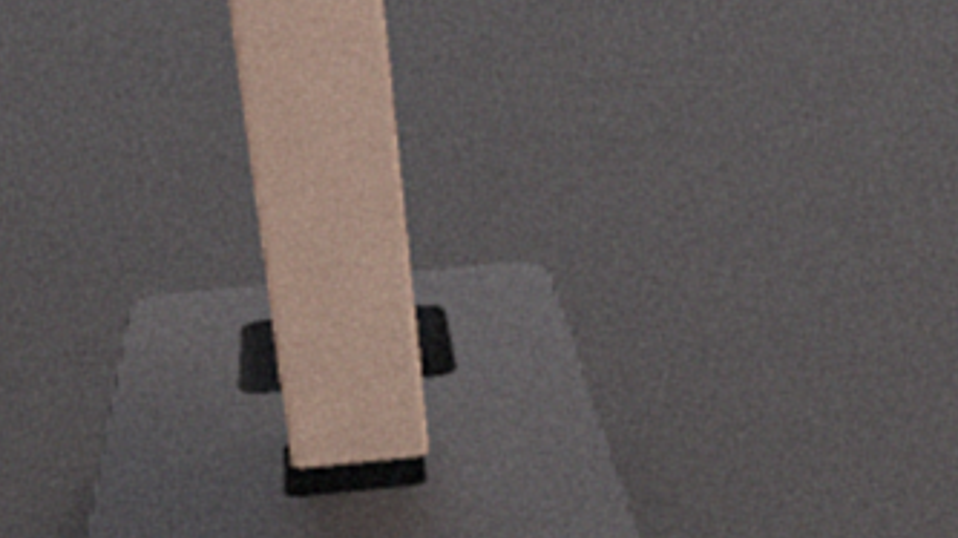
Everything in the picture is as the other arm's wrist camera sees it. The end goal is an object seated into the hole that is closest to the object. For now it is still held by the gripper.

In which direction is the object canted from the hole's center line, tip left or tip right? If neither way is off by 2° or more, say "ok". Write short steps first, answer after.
Tip at (358, 435)
50 mm back along its center line: (313, 56)
If it were straight, that would be at (313, 56)
The difference has a component of 0.0 px right
At about 8.17 px/mm, that's 0.0 / 8.17 = 0.0 mm
Its top leans asin(0.0 / 50) = 0° that way
Answer: ok

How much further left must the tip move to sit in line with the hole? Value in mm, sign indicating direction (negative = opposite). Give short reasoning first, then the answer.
Tip at (358, 435), hole at (353, 463)
Gap along the axis ≈ 2.4 mm
Pushed straight in, it lands at (360, 451)
Its miss has a component of 8.2 px right
Scale that way ≈ 7.42 px/mm
Offset = 8.2 / 7.42 = 1.1 mm
Answer: 1.1

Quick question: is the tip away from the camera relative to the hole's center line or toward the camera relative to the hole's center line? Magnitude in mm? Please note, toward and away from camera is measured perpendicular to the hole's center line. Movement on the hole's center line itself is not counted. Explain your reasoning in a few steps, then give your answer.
Tip at (358, 435), hole at (353, 463)
Gap along the axis ≈ 2.4 mm
Pushed straight in, it lands at (360, 451)
Its miss has a component of 11.5 px away from the camera
Scale that way ≈ 2.9 px/mm
Offset = 11.5 / 2.9 = 4.0 mm
Answer: Away, 4.0 mm
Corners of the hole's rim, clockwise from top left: (282, 443), (420, 429), (428, 485), (282, 499)
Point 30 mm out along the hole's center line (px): (327, 244)
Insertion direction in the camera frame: [0.05, 0.85, 0.53]
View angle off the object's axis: 68°
